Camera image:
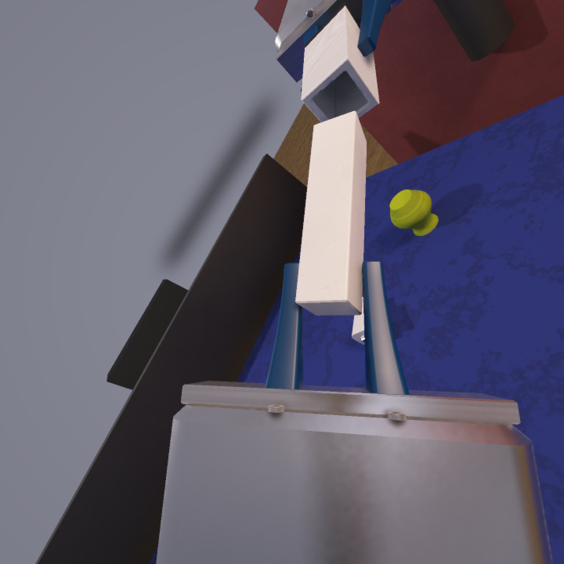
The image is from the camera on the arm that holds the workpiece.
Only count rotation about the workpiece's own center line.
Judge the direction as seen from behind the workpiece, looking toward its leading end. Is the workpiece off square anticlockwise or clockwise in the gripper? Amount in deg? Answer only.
20° anticlockwise
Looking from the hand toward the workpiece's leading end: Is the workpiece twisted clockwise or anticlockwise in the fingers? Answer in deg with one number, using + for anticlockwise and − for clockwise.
20
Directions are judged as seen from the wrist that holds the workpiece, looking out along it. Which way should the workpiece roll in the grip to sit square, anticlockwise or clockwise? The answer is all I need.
Clockwise
